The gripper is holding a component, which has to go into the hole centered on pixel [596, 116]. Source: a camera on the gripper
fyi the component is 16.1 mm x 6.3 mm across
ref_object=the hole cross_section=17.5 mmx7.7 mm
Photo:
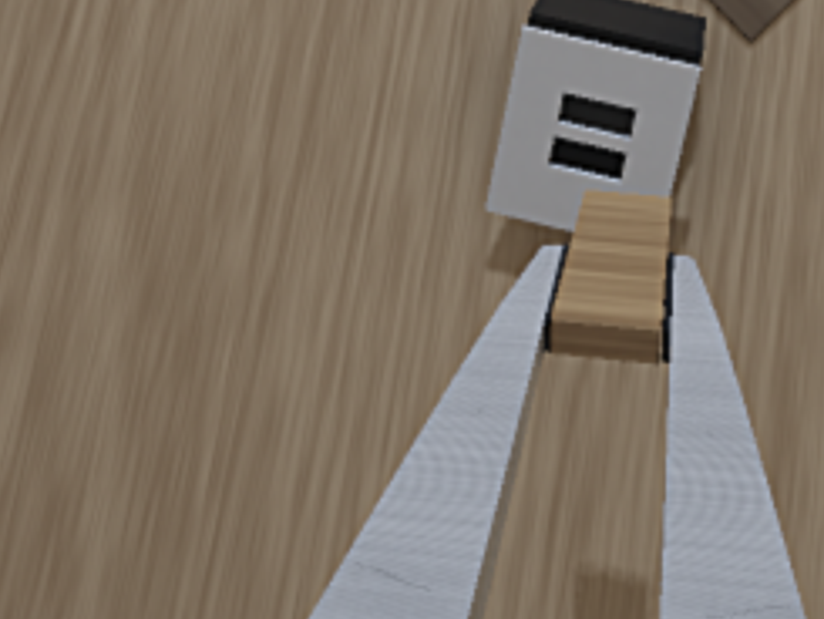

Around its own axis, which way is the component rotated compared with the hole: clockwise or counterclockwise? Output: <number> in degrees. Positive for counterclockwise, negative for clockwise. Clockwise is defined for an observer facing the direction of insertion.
9

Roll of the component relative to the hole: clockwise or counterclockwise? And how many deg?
Counterclockwise, 9°

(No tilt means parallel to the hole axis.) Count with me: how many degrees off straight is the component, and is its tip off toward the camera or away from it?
2 degrees, toward the camera.
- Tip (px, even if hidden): (627, 207)
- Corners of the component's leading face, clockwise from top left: (587, 190), (669, 197), (667, 224), (586, 217)
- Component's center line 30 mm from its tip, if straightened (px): (611, 299)
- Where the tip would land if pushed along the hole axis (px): (642, 122)
